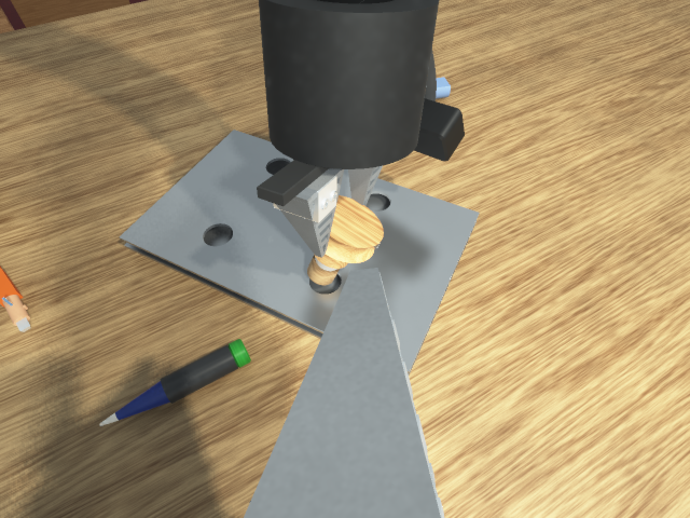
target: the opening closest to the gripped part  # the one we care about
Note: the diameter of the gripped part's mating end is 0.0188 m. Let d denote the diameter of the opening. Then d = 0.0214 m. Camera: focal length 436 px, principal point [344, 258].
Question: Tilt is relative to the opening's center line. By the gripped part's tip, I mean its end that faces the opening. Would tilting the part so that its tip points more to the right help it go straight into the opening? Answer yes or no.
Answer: yes
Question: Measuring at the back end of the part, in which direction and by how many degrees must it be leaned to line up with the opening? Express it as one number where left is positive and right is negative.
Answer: +23°
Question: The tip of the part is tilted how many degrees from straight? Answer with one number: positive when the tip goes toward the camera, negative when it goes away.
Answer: +7°
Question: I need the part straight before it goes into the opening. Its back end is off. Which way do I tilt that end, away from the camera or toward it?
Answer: Toward the camera.
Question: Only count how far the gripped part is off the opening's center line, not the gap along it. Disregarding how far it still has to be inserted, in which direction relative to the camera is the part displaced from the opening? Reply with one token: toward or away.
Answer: away
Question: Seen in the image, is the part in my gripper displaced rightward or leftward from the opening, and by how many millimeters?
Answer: Leftward, 3.1 mm
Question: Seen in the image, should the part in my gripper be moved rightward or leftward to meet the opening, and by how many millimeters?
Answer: Rightward, 3.1 mm
